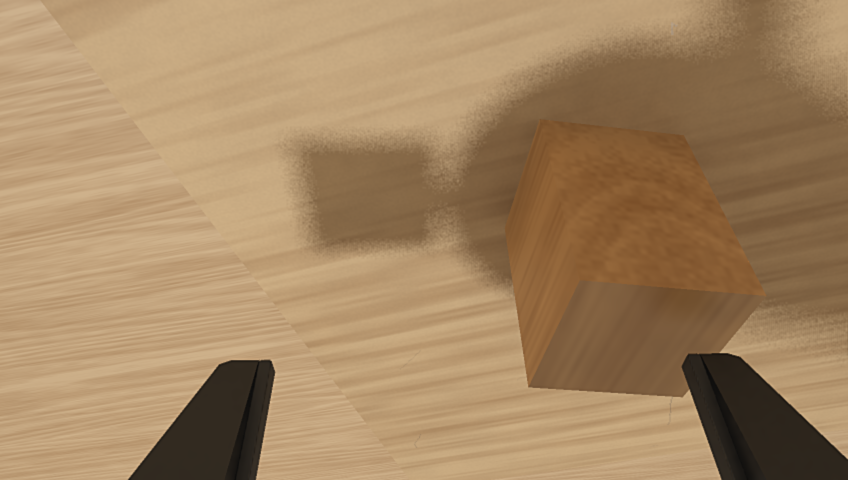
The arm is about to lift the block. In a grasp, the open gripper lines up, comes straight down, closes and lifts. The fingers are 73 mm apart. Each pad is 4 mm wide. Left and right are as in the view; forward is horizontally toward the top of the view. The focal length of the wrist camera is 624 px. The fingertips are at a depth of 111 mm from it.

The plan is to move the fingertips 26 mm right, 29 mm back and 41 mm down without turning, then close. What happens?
A finger catches its edge, and pushes it aside.

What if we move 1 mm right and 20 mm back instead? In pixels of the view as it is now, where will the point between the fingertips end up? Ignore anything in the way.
(477, 416)

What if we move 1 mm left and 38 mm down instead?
(460, 215)

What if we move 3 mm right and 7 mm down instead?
(490, 330)

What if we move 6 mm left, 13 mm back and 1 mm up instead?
(445, 402)

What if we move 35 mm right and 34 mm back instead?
(630, 447)

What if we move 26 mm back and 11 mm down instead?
(465, 384)
